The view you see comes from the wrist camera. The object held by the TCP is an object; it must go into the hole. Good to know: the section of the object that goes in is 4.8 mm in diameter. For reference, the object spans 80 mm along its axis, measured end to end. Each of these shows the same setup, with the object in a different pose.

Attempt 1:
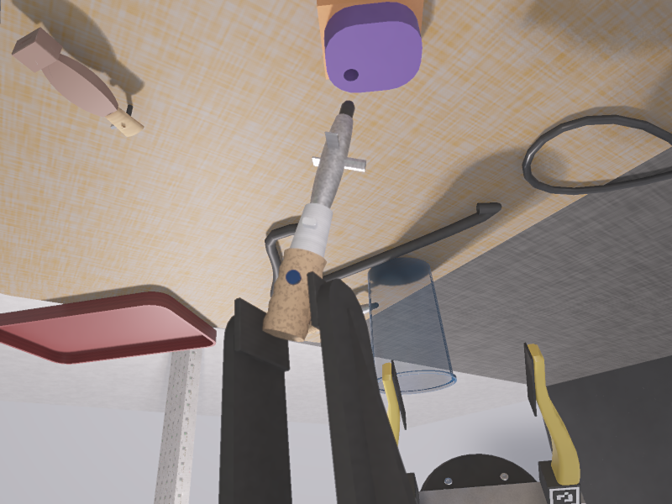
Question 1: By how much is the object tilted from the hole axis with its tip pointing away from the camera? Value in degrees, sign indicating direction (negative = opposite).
-7
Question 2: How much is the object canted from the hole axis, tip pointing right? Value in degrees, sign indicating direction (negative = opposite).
17
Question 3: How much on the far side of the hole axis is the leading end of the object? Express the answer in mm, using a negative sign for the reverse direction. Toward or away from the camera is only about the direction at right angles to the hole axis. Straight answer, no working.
-3.5
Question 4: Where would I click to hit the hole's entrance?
(351, 75)

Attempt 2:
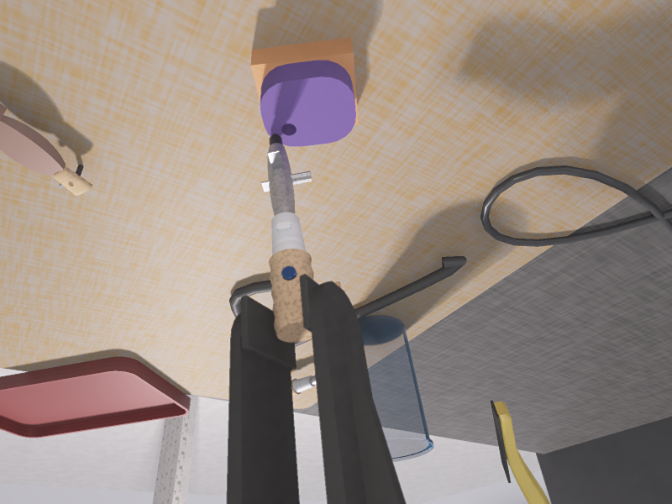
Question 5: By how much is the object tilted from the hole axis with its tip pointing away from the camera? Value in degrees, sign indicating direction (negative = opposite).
-1
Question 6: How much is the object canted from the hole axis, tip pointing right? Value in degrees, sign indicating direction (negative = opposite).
-5
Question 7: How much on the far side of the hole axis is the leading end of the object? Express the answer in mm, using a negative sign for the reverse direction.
3.3
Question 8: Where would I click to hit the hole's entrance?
(288, 129)

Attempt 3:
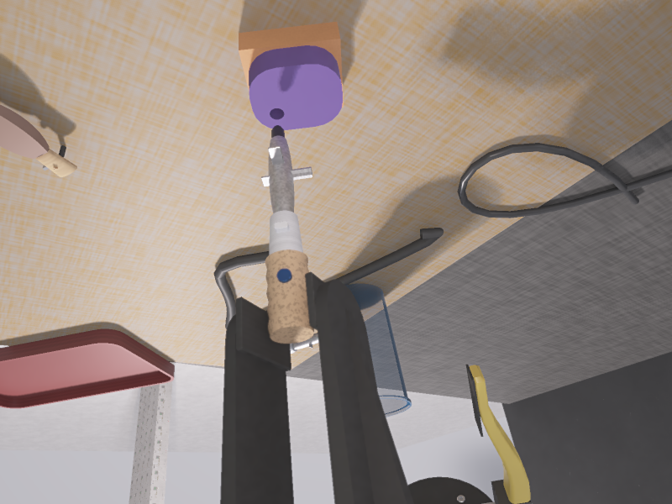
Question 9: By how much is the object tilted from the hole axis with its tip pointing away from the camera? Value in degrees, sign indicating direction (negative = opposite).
0
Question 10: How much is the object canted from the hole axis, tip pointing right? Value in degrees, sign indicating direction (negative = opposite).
0
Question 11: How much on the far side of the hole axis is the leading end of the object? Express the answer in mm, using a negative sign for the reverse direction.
-0.3
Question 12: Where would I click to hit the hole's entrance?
(276, 114)

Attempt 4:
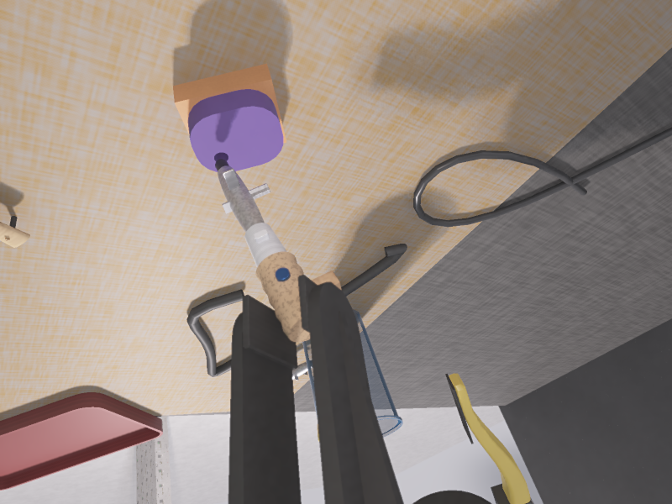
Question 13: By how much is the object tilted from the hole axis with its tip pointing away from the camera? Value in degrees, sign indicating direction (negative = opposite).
6
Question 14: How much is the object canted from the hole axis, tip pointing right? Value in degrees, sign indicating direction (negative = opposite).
-11
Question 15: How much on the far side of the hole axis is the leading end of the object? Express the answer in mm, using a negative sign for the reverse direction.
-2.1
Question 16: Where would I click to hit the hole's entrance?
(221, 157)

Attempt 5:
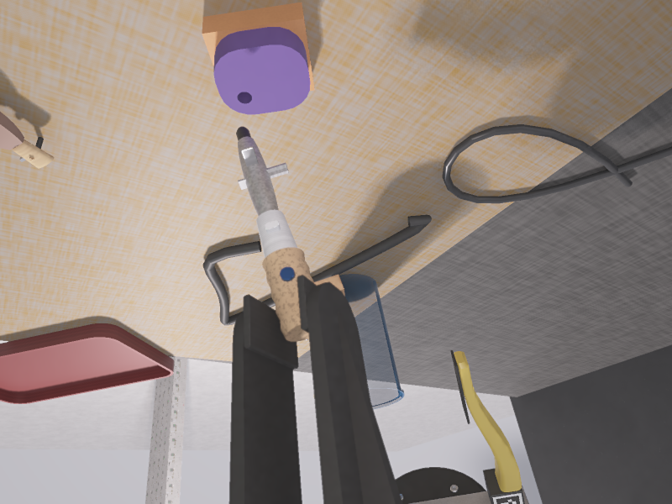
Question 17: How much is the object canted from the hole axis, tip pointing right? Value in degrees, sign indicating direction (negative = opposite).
-12
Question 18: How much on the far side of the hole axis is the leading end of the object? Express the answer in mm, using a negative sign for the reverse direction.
1.7
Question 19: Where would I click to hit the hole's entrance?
(244, 97)

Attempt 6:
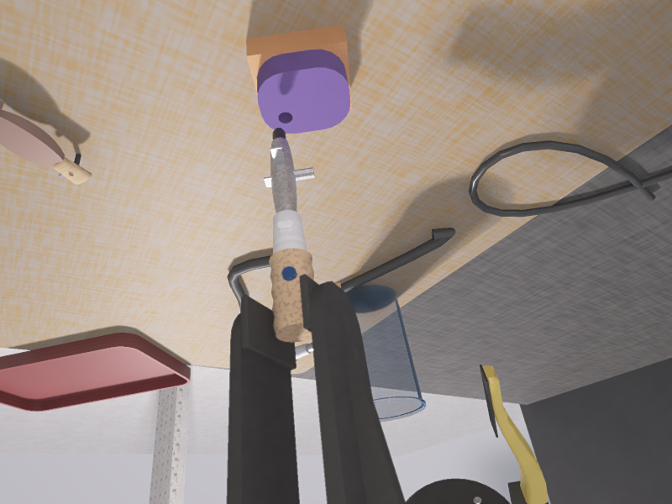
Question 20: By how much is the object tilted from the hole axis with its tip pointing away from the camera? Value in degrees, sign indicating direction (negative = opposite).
1
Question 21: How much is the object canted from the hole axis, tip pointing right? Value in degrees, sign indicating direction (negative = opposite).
-1
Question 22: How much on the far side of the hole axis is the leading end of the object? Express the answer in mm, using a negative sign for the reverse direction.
-0.9
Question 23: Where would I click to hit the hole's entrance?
(285, 117)

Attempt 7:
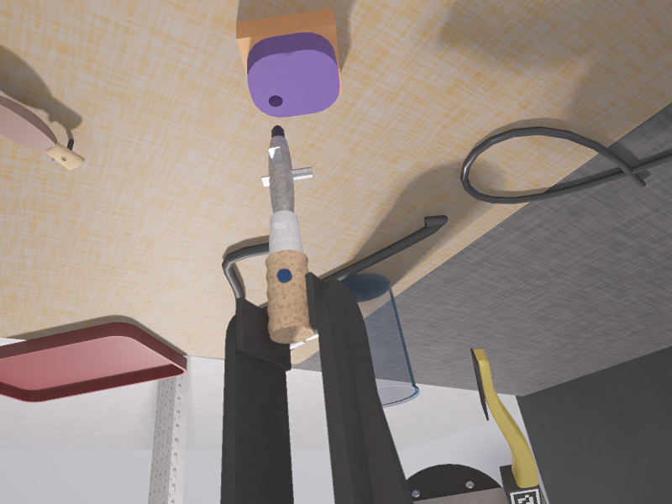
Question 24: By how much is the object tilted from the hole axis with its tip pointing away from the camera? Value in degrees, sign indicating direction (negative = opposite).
0
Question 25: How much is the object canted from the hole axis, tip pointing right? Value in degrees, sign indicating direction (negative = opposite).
0
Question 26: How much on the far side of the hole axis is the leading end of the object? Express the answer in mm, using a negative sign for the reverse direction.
0.0
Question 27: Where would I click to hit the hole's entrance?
(275, 101)

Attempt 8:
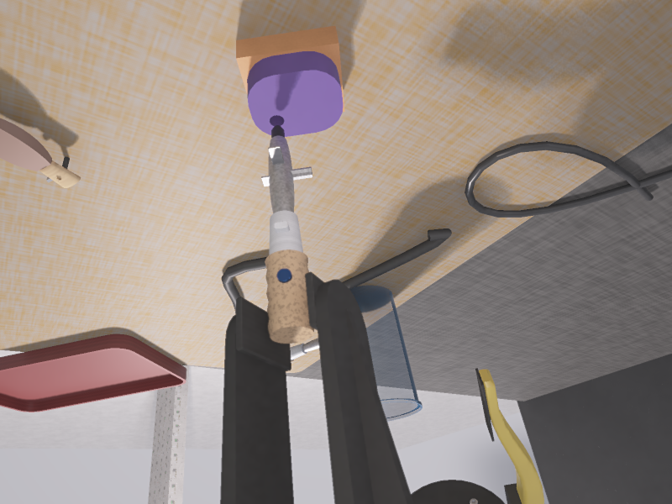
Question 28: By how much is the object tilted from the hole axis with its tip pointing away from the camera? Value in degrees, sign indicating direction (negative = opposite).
0
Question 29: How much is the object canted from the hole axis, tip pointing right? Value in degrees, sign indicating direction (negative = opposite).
0
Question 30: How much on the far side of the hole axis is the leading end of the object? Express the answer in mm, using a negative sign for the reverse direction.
-0.3
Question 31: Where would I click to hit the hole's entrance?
(276, 121)
